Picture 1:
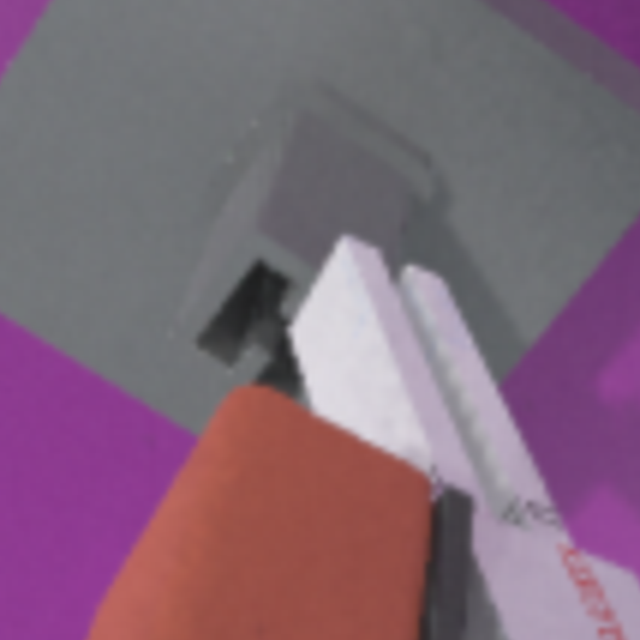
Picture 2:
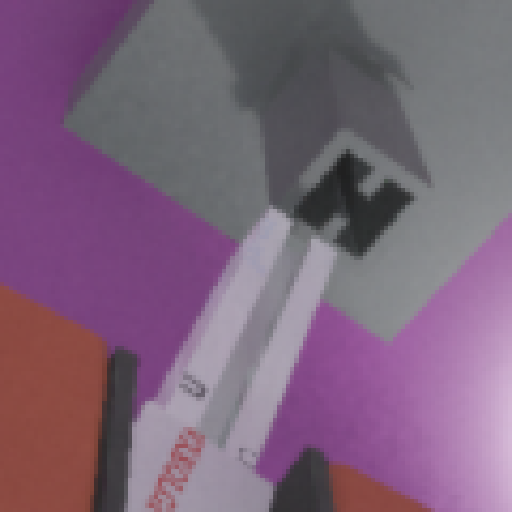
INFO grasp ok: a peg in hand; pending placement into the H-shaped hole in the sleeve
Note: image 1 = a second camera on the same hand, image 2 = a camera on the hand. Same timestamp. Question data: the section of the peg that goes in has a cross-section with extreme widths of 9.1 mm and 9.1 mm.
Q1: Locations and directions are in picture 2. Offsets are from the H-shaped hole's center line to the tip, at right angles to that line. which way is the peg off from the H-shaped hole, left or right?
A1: left
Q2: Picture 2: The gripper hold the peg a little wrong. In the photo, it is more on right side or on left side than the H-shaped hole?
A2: Left side
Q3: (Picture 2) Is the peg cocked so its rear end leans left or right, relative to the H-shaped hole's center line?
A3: left
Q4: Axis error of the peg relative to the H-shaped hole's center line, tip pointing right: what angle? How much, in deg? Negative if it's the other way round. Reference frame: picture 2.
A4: 15
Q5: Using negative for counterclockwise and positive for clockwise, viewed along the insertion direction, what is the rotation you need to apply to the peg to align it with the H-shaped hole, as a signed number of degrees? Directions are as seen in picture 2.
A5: +5°
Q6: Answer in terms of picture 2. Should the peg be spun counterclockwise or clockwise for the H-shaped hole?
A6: Clockwise
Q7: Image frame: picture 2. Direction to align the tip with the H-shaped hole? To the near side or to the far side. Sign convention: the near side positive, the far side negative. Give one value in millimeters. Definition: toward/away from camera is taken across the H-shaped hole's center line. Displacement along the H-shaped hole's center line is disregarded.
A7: 3.0
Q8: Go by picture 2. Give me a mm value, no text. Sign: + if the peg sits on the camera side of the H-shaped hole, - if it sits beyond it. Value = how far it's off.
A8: -3.0
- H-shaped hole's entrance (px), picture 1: [275, 335]
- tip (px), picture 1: [365, 302]
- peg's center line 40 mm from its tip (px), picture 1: [475, 581]
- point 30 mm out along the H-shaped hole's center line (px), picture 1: [215, 534]
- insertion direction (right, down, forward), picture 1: [0.04, -0.40, 0.91]
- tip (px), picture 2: [283, 255]
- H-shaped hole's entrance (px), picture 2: [352, 205]
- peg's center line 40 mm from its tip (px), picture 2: [188, 459]
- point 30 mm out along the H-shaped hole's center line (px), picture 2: [386, 343]
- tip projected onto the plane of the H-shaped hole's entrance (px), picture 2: [281, 242]
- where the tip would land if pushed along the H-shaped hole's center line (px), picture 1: [369, 283]
